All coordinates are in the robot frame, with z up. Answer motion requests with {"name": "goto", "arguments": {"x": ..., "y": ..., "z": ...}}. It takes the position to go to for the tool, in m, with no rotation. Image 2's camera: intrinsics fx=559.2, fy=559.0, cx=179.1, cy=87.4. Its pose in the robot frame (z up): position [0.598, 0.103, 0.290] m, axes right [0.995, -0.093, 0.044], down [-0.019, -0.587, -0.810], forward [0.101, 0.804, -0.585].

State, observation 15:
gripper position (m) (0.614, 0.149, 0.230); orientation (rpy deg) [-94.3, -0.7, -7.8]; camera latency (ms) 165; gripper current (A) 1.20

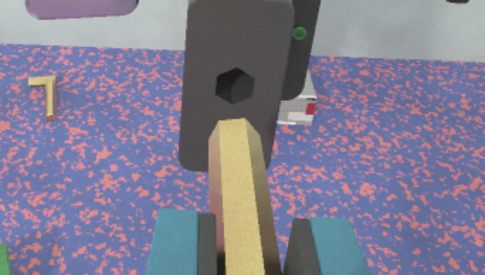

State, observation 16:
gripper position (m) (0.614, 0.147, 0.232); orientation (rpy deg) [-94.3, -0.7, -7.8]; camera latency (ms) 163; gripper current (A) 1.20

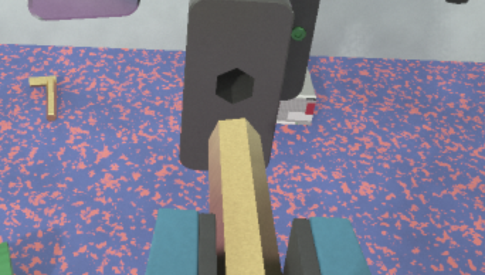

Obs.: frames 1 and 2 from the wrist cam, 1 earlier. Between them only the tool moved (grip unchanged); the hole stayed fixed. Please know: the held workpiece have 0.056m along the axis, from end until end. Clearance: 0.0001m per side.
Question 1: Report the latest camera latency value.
163 ms
